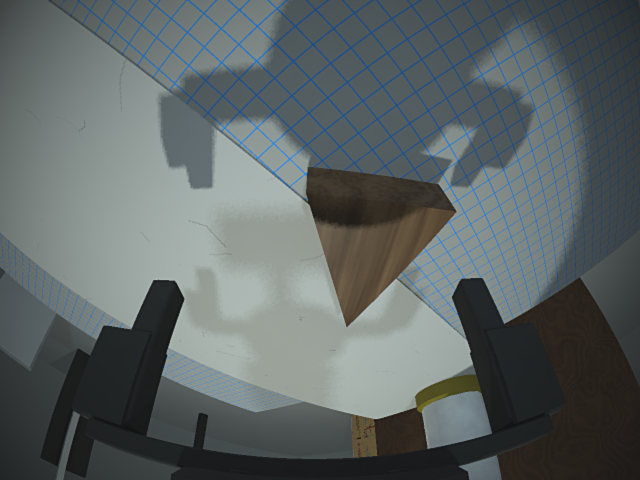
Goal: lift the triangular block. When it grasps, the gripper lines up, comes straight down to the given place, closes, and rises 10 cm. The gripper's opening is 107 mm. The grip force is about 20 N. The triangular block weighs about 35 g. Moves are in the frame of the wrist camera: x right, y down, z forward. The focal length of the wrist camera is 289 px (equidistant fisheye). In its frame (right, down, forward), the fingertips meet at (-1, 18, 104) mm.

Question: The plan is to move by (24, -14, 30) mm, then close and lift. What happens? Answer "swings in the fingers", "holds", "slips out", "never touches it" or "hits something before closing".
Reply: holds
